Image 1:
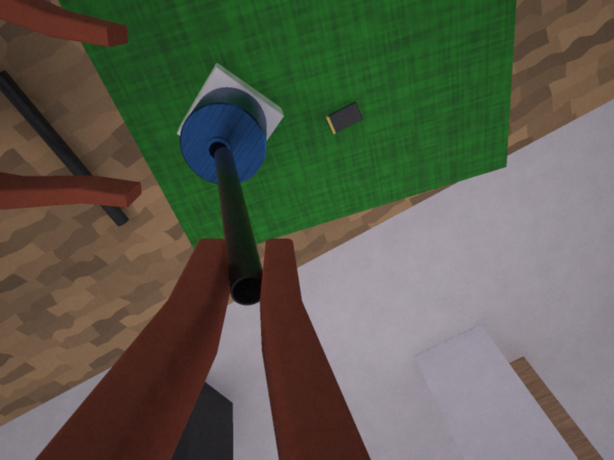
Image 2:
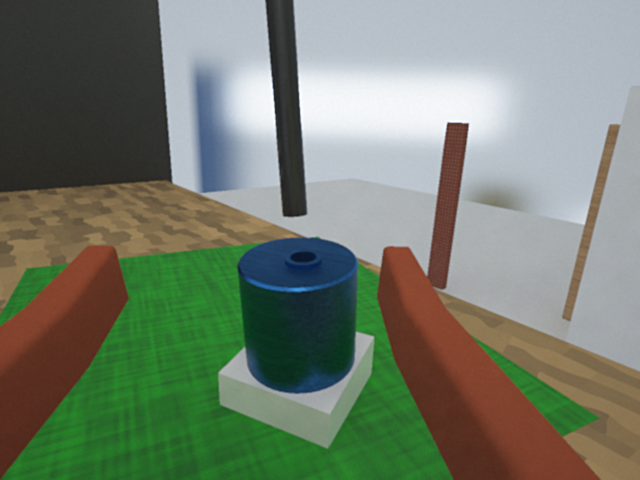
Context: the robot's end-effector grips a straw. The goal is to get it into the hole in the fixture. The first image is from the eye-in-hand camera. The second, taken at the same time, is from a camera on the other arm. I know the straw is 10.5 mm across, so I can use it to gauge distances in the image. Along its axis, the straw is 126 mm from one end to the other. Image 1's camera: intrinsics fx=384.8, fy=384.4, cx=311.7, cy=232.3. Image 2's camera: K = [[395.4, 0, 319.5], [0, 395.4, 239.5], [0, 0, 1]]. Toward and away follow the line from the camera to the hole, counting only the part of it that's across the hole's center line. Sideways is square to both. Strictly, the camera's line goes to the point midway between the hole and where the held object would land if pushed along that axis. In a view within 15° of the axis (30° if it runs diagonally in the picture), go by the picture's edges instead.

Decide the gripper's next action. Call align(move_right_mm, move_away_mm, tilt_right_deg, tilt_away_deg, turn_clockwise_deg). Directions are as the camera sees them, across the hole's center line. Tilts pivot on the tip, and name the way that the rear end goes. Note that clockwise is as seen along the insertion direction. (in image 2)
align(2.9, -4.8, 2, -9, 0)
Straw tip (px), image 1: [223, 156]
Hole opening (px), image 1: [218, 150]
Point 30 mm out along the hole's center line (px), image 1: [212, 168]
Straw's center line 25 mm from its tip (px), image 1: [226, 171]
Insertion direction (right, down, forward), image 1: [-0.10, -0.50, 0.86]
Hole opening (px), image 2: [303, 256]
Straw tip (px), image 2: [295, 214]
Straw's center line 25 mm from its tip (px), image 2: [290, 153]
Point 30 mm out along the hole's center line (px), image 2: [301, 187]
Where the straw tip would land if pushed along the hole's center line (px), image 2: [296, 252]
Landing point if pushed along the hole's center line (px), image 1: [226, 146]
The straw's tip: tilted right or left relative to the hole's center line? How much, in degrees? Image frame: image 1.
7.8° left
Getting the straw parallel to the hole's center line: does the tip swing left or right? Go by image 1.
Right
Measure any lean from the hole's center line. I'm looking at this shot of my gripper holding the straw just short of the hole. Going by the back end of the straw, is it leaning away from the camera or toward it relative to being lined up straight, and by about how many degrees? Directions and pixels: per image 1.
Toward the camera, 4.5°
